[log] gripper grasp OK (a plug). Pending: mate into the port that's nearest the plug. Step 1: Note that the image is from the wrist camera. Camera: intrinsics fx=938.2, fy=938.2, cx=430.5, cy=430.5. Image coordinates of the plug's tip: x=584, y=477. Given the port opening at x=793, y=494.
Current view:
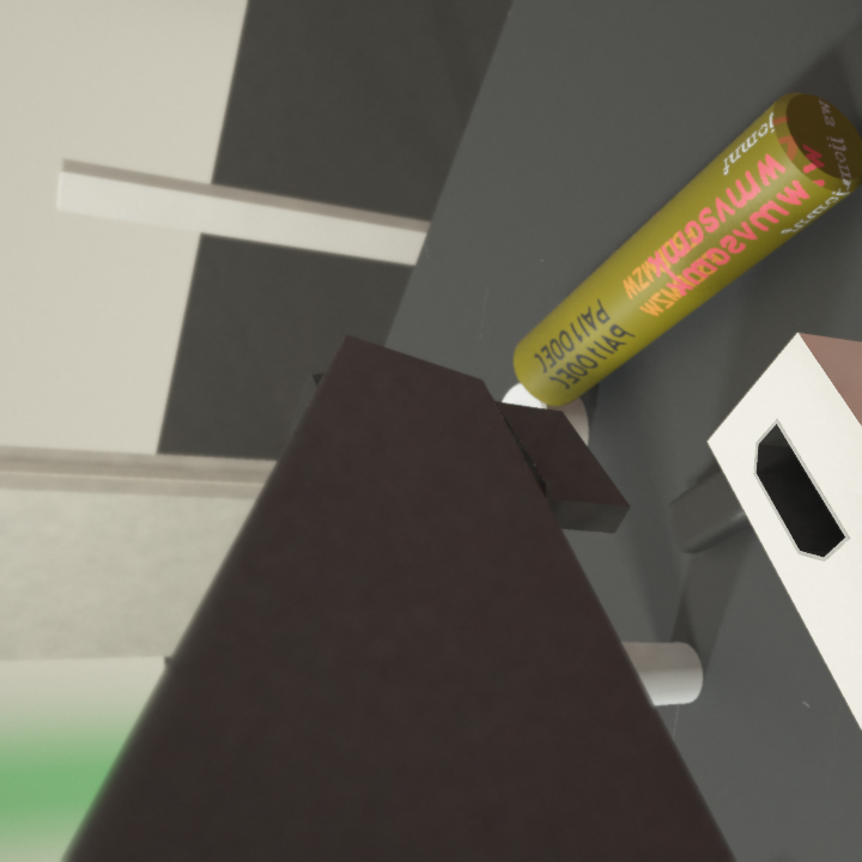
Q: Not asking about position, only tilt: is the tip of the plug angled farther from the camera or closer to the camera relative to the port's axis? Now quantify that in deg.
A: farther, 3 degrees
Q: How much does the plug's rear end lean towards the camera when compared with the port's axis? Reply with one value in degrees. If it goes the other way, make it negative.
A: +3
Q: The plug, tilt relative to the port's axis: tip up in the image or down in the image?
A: down
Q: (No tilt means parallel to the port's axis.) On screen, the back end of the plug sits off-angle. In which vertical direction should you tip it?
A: Down
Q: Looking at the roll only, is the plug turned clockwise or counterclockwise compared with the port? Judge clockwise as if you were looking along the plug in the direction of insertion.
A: counterclockwise
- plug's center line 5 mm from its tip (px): x=553, y=474
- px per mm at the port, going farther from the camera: 5.0
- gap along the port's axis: 38 mm
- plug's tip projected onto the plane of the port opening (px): x=796, y=490
